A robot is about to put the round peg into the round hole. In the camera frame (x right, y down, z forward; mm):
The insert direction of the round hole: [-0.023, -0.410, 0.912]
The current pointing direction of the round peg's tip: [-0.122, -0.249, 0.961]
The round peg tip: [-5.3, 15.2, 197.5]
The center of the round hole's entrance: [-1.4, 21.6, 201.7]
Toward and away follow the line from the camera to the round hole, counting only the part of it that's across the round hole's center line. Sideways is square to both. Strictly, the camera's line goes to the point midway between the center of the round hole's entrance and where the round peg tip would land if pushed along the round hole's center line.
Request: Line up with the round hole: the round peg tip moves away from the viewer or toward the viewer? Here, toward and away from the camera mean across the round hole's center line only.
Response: Away
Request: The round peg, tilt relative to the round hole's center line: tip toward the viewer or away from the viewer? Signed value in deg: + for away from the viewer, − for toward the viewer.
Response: 10
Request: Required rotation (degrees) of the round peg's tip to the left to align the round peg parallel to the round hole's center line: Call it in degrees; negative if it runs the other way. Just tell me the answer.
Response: -6
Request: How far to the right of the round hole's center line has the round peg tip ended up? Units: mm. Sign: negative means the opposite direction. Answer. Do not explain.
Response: -3.9
